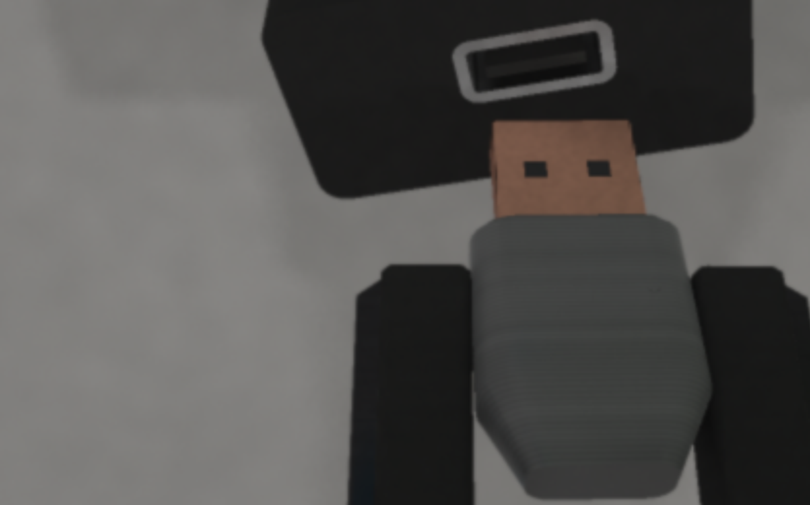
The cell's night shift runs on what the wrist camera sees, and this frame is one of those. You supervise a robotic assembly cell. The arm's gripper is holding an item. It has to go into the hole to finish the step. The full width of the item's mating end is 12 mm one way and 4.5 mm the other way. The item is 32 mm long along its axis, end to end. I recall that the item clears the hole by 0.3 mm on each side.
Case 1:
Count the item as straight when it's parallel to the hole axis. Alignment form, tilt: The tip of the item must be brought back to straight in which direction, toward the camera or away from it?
The tip must be brought back 6° away from the camera.

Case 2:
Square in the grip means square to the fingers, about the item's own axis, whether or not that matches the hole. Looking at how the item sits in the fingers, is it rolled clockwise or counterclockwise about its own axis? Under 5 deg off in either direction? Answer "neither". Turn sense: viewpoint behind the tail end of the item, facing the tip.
neither

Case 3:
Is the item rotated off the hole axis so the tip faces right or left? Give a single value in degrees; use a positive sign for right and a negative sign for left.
0

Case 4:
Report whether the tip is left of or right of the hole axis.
right

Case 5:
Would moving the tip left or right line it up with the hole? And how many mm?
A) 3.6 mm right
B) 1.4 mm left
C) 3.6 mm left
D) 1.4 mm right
B

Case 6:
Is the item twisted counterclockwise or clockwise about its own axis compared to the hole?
clockwise

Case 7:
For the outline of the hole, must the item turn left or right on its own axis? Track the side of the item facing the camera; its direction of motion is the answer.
left

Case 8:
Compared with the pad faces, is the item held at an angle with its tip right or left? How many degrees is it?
left, 1 deg

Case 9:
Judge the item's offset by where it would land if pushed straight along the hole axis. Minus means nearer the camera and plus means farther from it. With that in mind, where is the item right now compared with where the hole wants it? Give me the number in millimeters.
+0.9 mm

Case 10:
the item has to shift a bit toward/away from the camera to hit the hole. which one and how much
toward, 0.9 mm

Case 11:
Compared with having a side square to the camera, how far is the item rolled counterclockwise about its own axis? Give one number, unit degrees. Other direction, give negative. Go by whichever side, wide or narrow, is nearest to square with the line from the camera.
-10
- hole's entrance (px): [534, 62]
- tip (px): [558, 136]
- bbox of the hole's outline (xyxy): [464, 29, 604, 93]
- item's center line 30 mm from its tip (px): [598, 452]
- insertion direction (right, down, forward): [0.01, -0.68, 0.73]
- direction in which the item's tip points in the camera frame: [-0.01, -0.76, 0.65]
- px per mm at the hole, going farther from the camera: 8.4
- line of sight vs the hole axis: 38 deg
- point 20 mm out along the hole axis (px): [550, 213]
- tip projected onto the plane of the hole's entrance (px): [550, 68]
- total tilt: 6 deg
